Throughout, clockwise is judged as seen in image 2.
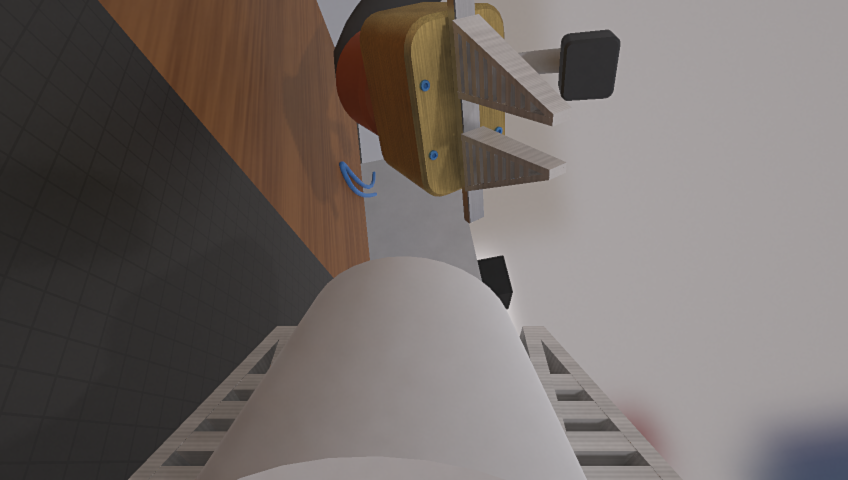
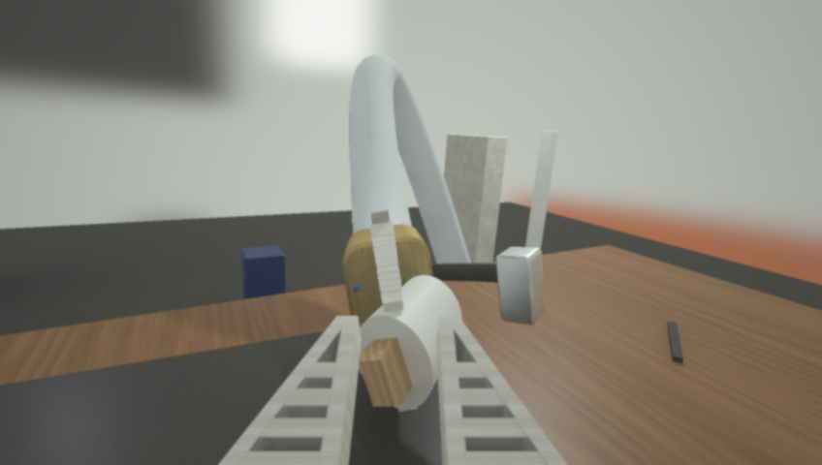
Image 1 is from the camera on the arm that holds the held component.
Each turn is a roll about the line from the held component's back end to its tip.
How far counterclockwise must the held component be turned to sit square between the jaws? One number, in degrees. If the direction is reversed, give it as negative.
-10
